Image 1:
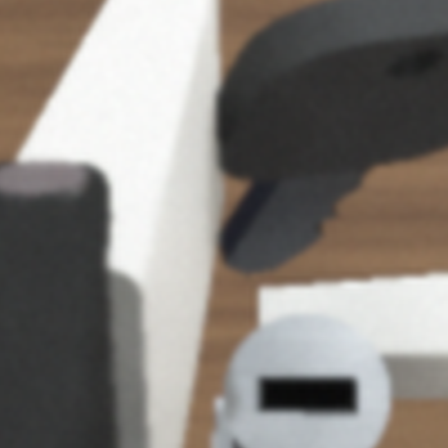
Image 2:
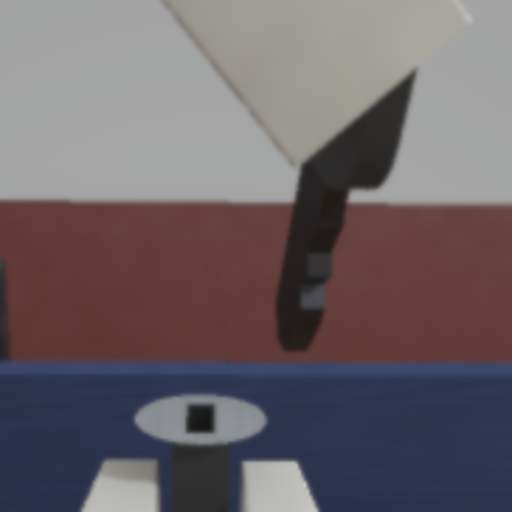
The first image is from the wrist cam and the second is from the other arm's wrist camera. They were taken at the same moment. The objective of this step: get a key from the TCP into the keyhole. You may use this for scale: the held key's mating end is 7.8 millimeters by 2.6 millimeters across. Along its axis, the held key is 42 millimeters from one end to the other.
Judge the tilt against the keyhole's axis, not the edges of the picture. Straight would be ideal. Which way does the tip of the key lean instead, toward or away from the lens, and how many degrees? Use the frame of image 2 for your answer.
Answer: Away from the lens, 13°
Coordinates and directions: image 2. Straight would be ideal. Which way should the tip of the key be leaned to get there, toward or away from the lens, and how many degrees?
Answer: Toward the lens, 13°
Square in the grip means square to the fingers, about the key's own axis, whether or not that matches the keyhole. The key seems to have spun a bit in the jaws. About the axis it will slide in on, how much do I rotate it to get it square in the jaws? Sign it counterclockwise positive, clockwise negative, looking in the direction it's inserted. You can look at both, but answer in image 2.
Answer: -16°
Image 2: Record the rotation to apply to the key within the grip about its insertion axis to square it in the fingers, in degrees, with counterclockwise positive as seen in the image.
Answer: -16°
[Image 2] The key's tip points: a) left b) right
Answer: a
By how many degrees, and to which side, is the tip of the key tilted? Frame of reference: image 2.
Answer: 7° to the left
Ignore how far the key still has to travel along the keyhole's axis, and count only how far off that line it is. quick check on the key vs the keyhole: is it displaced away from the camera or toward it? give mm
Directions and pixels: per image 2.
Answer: away from the camera, 5 mm
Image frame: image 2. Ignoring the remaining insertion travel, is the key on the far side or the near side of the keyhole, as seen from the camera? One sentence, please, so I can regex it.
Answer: It is on the far side.
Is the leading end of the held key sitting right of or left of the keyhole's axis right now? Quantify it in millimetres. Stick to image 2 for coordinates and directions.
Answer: right, 10 mm
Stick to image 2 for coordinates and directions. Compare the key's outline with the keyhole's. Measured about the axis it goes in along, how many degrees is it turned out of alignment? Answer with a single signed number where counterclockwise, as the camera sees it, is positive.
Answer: +15 degrees
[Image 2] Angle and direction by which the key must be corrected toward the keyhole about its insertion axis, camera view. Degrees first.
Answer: 15° clockwise
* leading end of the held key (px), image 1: (256, 258)
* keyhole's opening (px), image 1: (307, 394)
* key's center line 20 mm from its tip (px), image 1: (327, 154)
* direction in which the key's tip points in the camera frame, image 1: [-0.32, 0.49, 0.81]
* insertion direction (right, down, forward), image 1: [-0.10, 0.40, 0.91]
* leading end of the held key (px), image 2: (292, 345)
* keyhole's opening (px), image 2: (200, 418)
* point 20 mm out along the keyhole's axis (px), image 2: (202, 231)
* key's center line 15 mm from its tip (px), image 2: (317, 218)
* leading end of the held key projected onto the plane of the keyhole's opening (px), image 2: (290, 403)
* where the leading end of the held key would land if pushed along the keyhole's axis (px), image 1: (253, 280)
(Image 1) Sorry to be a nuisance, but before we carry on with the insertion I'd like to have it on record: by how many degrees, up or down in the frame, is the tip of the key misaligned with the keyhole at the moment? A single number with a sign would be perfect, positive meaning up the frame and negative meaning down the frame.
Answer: -7°
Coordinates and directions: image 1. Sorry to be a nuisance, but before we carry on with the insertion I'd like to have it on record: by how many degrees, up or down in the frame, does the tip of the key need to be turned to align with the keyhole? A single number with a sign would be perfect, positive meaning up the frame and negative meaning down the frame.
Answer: +7°
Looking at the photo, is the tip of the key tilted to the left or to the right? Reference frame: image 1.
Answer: To the left.
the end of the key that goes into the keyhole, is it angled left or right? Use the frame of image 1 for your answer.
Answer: left
